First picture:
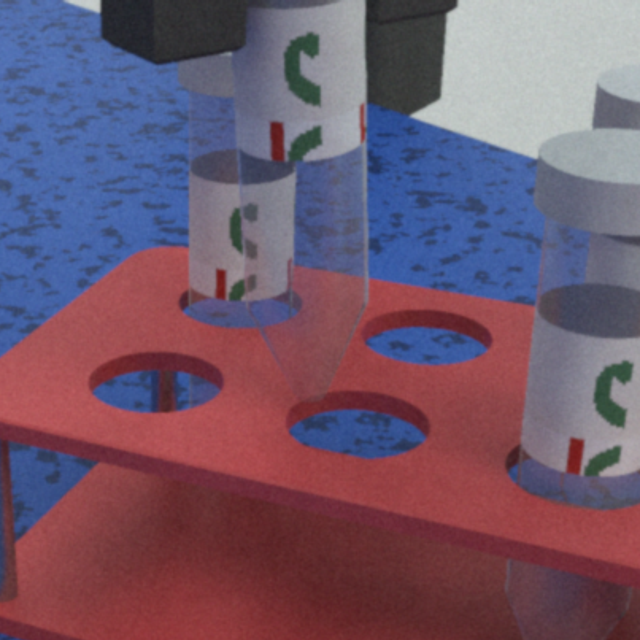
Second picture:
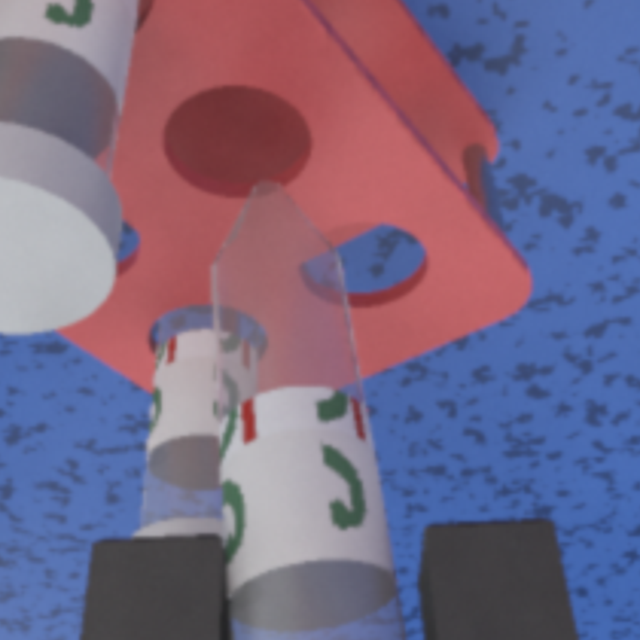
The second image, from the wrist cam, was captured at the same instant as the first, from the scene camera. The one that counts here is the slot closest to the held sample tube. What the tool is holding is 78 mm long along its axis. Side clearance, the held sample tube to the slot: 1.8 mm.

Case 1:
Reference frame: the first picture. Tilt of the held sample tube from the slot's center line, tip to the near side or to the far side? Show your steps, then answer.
If it were straight, the held sample tube would be seen about 63° from end-on
It's seen about 60° from end-on
Its back end leans 63 - 60 = 3° to the near side, so its tip points to the far side
=> Far side

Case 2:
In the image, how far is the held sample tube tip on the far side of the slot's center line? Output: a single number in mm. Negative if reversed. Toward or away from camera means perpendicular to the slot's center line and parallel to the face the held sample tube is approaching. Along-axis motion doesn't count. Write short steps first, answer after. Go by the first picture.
The first picture: tip at [310, 395], slot at [357, 423]
The second picture: tip at [267, 191], slot at [237, 144]
Let g be the gap along the axis, d the offset away from the first picture's camera, and s the offset to the right in the first picture
s ≈ -6.8 mm
In the first picture it looks 3.6 mm out along the axis: 0.88 g + 0.47 d + 0.01 s = 3.6
In the second picture it looks 4.3 mm across the axis (right is positive): -0.51 d - 0.86 s = 4.3
Solving: g = 2.5 mm, d = 3.0 mm
=> +3.0

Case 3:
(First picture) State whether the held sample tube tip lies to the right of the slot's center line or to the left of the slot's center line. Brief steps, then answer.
Tip at [310, 395], slot at [357, 423]
Gap along the axis ≈ 2.5 mm
Pushed straight in, it lands at [309, 411]
Its miss has a component of 48.7 px left
Scale that way ≈ 7.13 px/mm
Offset = 48.7 / 7.13 = 6.8 mm
=> Left

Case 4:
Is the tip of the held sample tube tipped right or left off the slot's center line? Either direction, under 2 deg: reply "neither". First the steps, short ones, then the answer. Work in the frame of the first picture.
Tip at [310, 395]
50 mm back along its center line: [298, 51]
If it were straight, that would be at [323, 45]
The difference has a component of 24.6 px left
At about 7.95 px/mm, that's 24.6 / 7.95 = 3.1 mm
Its back end leans asin(3.1 / 50) = 4° that way, so its tip points right
=> Right
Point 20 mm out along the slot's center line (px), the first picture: [364, 292]
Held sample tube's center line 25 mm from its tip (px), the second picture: [283, 333]
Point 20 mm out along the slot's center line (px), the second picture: [234, 254]
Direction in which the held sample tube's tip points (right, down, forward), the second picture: [-0.12, -0.73, 0.67]
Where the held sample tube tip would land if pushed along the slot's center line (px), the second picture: [267, 179]

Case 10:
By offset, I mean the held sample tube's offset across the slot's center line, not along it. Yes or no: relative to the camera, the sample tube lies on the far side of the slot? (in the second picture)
Yes
